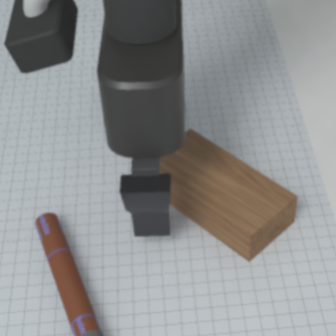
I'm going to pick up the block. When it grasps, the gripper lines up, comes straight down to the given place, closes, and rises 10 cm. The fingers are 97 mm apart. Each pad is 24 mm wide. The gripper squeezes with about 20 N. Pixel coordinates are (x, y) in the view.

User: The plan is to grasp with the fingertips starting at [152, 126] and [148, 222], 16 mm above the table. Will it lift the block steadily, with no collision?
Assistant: No
